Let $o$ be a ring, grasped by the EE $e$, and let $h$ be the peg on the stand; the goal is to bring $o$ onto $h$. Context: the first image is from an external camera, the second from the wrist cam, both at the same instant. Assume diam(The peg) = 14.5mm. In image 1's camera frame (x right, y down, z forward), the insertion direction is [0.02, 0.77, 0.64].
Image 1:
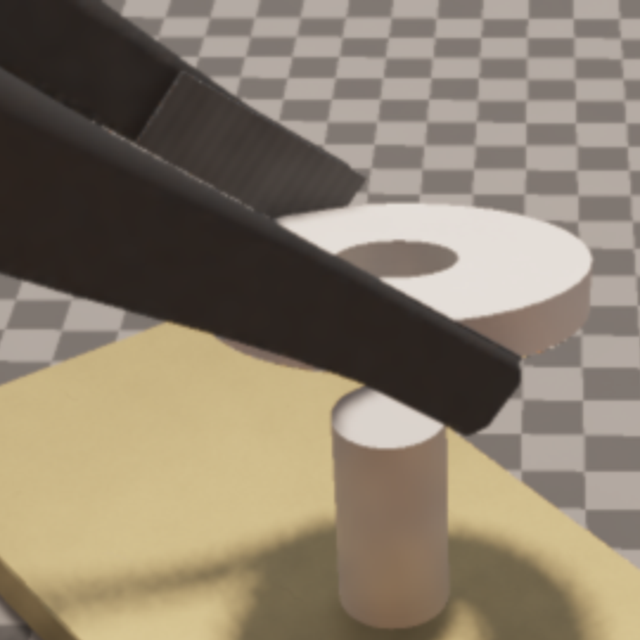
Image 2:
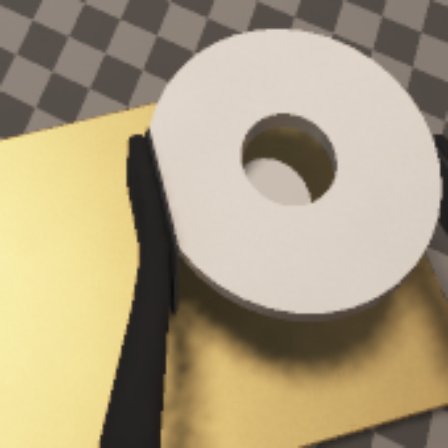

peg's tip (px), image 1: x=388, y=414
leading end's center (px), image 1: x=396, y=309
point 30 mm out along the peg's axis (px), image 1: x=382, y=196
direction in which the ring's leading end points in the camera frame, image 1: [0.01, 0.89, 0.46]
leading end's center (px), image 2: x=287, y=171
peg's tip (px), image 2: x=270, y=199
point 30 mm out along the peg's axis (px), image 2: x=315, y=156
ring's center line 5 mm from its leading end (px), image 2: x=288, y=161
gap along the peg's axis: 14 mm
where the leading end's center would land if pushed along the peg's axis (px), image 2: x=267, y=190
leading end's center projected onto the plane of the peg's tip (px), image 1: x=399, y=410

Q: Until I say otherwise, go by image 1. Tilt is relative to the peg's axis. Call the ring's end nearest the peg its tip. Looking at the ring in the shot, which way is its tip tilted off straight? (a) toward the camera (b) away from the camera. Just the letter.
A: a

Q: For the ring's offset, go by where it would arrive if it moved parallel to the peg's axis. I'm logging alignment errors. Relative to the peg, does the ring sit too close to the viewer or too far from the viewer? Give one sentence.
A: It sits too far from the viewer.
